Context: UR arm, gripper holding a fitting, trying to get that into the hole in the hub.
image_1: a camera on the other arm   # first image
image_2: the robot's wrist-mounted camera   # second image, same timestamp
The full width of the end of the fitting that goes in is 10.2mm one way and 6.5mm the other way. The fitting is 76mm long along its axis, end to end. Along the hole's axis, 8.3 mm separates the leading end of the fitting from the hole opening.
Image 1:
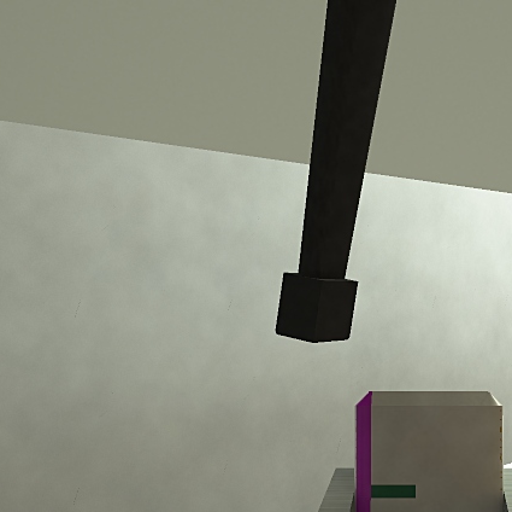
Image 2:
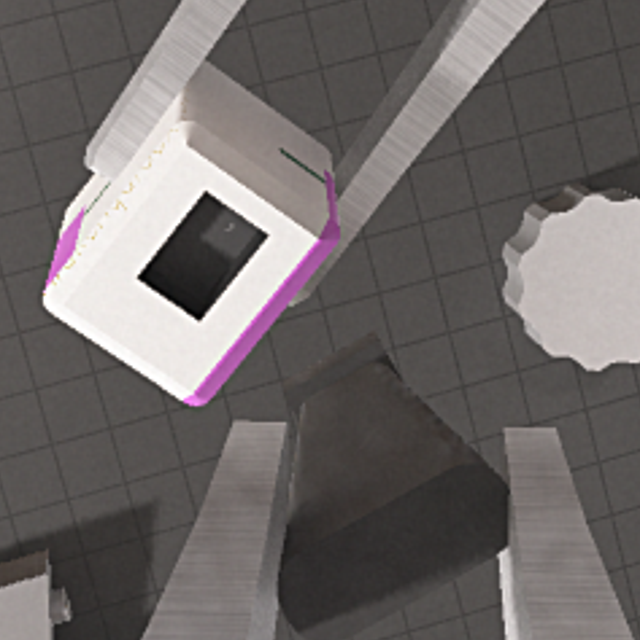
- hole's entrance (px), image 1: (430, 393)
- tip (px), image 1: (312, 337)
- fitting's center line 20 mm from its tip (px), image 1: (333, 201)
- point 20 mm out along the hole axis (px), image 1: (430, 258)
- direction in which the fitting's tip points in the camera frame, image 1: [-0.16, 0.98, 0.14]
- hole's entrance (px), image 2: (202, 256)
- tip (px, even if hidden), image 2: (344, 384)
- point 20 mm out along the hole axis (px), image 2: (197, 332)
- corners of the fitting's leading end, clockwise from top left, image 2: (285, 380), (372, 332), (403, 387), (315, 435)
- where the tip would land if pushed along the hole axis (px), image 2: (340, 351)
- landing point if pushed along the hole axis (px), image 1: (312, 393)
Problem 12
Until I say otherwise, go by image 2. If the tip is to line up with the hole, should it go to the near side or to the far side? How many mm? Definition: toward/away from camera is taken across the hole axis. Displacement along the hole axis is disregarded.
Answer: 10.7 mm to the near side
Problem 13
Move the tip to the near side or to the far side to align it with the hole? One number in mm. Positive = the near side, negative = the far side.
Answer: 10.7
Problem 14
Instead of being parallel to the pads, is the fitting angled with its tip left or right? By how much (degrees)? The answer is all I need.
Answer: 4.1° left
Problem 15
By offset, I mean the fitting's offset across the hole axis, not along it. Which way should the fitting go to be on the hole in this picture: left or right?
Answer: left
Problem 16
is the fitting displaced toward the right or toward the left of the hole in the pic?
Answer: toward the right
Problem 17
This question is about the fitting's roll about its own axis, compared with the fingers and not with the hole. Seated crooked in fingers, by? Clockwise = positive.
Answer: -30.0°
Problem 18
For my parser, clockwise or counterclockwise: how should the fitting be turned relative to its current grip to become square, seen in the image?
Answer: clockwise
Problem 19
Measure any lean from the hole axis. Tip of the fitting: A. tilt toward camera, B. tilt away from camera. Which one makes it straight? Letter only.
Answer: A
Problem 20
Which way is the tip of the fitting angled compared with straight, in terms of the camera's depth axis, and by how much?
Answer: Away from the camera, 15.6°
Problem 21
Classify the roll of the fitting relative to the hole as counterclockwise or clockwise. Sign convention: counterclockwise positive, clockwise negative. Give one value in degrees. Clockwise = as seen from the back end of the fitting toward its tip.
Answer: -24.1
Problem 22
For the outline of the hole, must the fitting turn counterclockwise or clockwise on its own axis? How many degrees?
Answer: 24.1° counterclockwise
